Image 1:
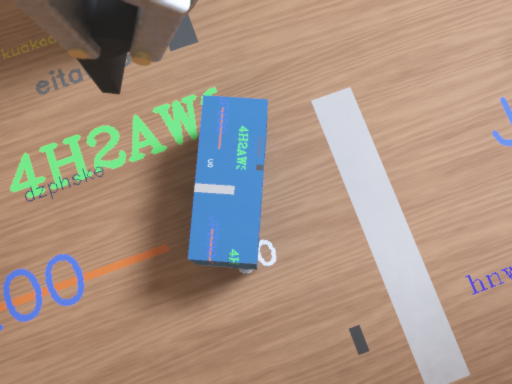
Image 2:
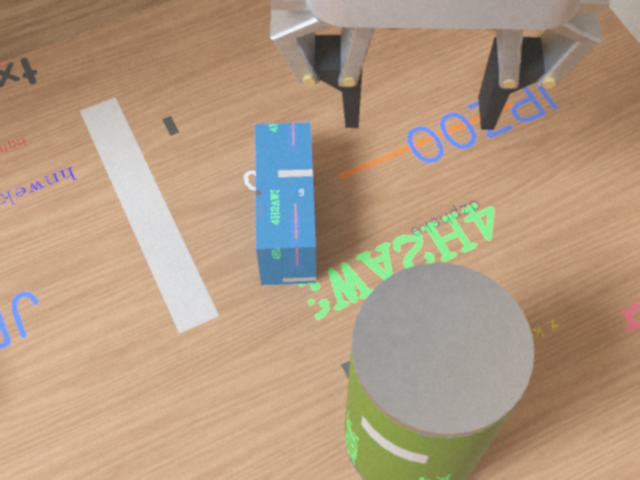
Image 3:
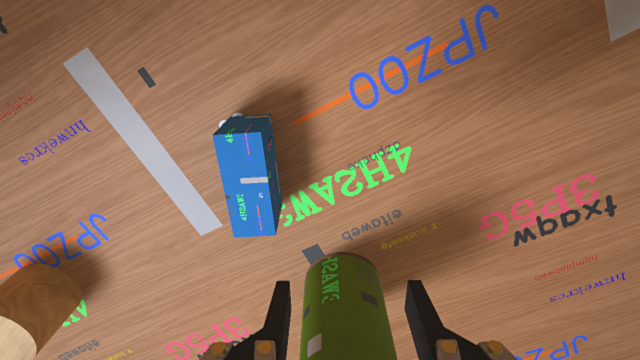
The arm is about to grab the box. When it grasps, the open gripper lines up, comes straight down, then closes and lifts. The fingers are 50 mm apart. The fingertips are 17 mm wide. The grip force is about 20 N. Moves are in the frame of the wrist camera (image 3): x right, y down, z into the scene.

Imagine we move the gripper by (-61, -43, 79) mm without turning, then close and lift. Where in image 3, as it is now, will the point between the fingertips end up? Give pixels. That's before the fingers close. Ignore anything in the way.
(247, 190)

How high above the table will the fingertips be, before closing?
33 mm

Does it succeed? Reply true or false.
true
